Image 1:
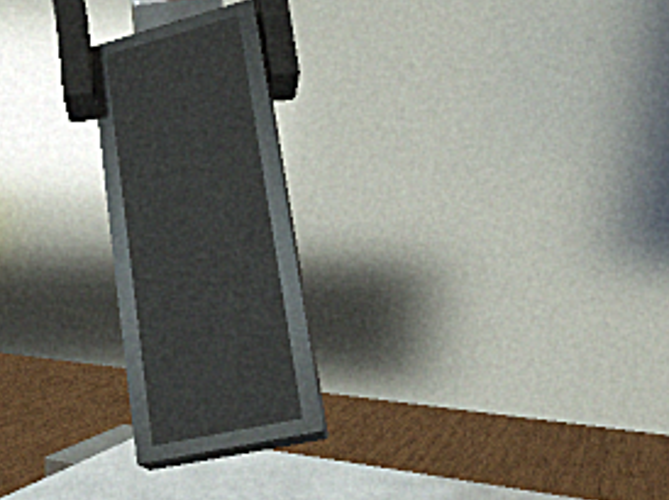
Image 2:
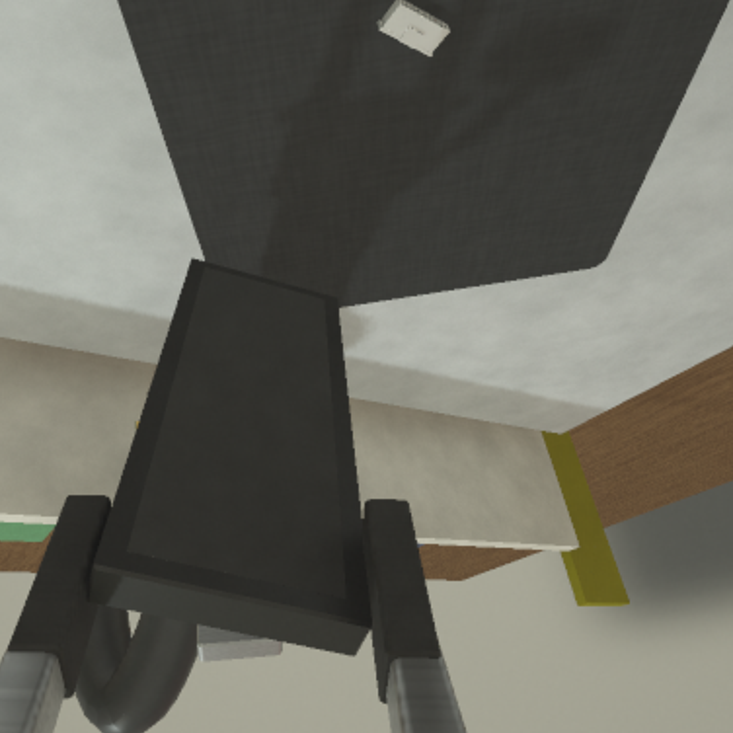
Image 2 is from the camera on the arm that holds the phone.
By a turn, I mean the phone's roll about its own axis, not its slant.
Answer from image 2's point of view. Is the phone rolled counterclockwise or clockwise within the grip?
clockwise

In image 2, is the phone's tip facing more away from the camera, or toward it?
away
